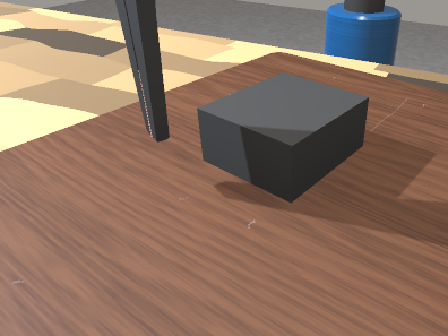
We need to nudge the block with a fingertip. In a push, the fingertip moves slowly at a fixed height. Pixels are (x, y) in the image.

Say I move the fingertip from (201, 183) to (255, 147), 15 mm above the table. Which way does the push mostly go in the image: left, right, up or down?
right

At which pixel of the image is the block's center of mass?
(286, 128)

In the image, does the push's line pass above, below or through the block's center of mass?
Through it

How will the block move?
It slides along with almost no turn.
